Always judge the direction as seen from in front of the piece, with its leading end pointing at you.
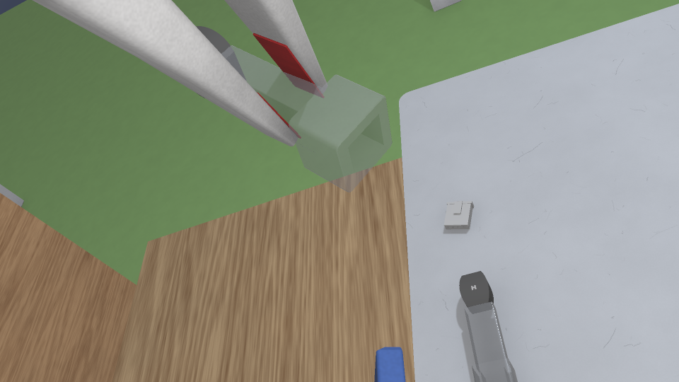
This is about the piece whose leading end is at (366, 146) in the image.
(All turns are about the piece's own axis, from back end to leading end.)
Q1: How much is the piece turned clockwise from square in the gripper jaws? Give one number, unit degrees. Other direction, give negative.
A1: 18
